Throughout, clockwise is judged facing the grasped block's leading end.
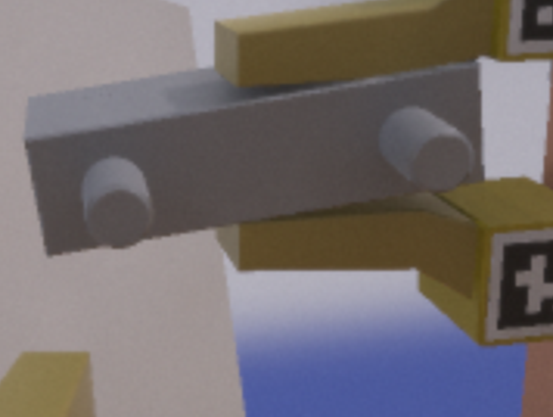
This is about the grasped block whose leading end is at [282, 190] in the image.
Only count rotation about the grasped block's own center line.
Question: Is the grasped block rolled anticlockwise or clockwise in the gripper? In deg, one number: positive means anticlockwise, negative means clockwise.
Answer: 6.9
